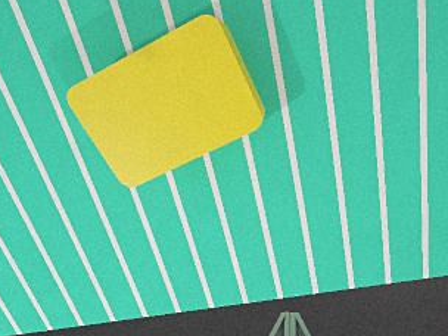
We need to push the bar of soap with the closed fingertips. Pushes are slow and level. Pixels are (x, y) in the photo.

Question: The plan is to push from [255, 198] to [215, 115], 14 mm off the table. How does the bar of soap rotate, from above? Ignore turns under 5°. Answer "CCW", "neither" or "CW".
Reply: CCW
